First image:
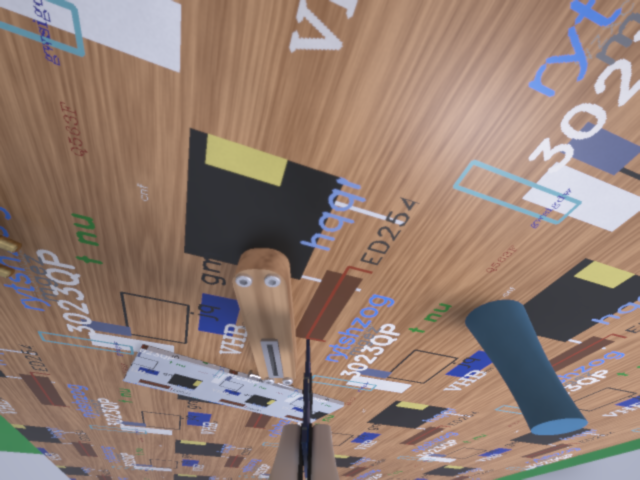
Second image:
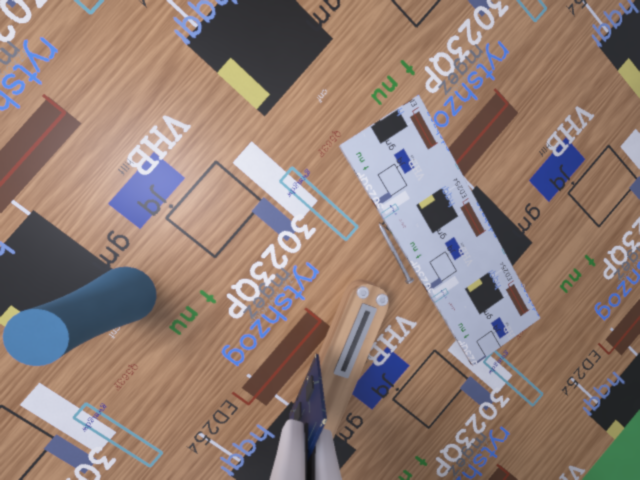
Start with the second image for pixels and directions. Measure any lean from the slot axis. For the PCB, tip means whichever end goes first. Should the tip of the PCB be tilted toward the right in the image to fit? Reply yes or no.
no

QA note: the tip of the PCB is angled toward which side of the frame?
Right

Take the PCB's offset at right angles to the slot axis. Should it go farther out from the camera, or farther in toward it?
Farther in toward the camera, 6 mm.

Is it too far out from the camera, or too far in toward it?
Too far out from the camera, 6 mm.

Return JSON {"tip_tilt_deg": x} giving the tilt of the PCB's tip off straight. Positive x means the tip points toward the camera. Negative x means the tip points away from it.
{"tip_tilt_deg": 4}

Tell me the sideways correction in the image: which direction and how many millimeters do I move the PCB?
Right, 31 mm
